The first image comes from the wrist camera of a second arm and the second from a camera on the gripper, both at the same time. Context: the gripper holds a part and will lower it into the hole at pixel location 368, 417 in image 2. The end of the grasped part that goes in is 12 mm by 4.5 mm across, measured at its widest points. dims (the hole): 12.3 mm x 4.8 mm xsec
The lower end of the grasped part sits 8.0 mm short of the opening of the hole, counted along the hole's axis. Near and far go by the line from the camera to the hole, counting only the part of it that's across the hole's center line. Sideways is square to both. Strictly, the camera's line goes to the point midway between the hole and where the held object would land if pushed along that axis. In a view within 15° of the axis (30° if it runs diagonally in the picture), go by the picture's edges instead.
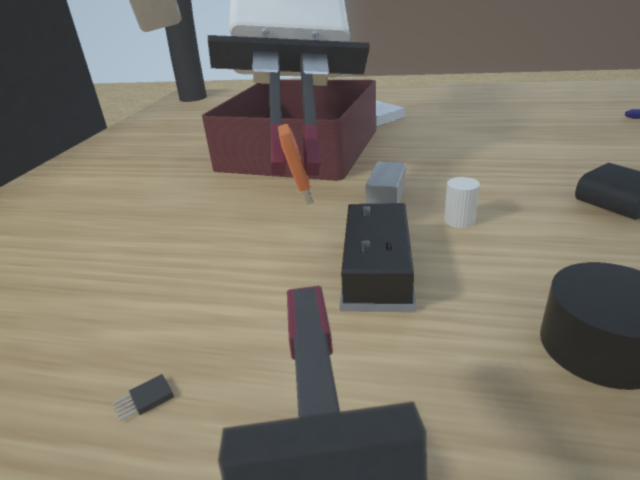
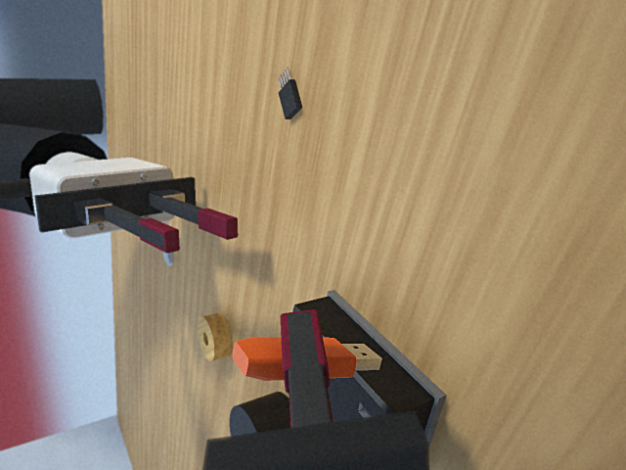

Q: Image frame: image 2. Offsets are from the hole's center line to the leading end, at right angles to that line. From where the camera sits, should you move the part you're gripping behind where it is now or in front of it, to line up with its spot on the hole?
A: Behind
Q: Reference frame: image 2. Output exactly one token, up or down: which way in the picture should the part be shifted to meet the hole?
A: down
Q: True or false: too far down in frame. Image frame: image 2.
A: False
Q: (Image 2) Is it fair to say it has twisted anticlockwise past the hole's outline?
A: Yes
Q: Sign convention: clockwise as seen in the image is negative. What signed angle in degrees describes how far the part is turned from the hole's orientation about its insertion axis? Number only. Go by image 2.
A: 12
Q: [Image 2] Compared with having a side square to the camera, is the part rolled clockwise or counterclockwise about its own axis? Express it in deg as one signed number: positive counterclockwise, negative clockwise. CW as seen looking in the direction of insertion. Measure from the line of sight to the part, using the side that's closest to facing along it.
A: -26
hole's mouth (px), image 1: (366, 211)
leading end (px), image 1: (309, 199)
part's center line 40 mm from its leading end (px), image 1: (288, 144)
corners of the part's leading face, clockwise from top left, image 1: (304, 195), (311, 193), (313, 203), (307, 205)
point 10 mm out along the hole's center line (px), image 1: (365, 196)
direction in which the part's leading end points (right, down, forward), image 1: [0.28, 0.74, 0.61]
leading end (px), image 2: (371, 356)
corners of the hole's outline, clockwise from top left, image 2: (359, 402), (378, 424), (376, 433), (357, 411)
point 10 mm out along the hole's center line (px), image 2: (347, 426)
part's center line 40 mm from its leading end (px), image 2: (268, 357)
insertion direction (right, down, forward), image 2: [0.84, -0.14, 0.52]
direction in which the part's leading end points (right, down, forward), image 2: [0.87, 0.11, 0.48]
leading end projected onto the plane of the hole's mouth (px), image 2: (388, 350)
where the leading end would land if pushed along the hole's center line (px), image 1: (310, 210)
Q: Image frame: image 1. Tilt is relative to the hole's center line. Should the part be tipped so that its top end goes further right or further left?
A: right
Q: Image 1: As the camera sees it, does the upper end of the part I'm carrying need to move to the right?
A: Yes
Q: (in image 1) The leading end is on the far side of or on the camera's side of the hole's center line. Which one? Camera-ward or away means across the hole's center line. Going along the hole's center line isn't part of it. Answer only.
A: far side
